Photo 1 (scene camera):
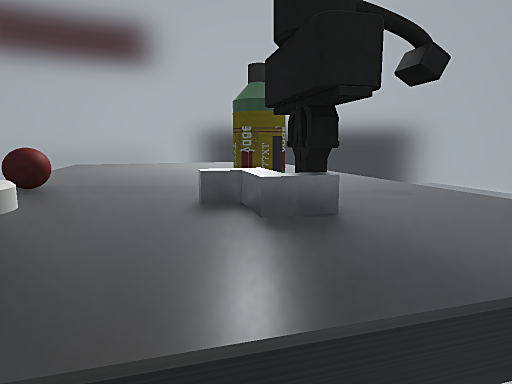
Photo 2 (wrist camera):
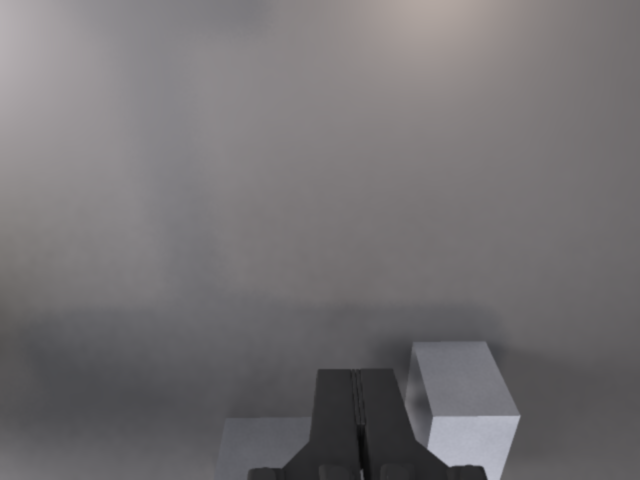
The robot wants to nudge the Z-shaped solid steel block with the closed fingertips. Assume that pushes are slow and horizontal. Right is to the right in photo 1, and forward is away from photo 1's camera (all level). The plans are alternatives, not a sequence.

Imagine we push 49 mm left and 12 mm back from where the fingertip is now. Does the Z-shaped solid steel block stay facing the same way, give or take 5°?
Yes.

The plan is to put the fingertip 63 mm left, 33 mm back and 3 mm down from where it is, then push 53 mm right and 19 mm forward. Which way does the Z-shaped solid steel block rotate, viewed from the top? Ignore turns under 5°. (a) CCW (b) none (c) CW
a

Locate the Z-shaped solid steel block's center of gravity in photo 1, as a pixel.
(261, 188)
